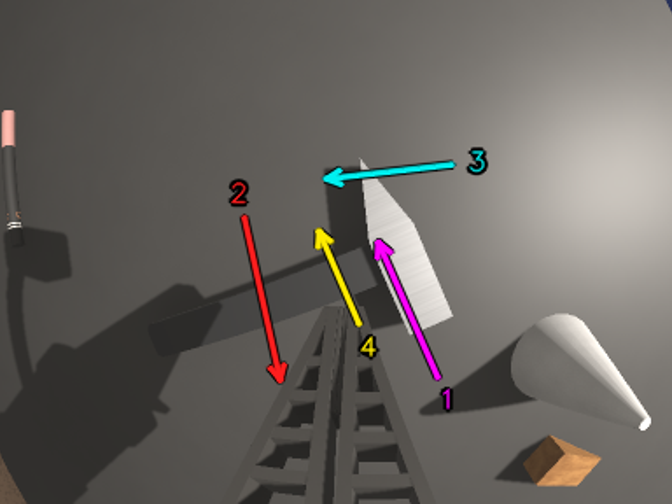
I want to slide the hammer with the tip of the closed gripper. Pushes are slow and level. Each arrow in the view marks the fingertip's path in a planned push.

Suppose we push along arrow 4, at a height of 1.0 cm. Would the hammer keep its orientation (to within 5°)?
No
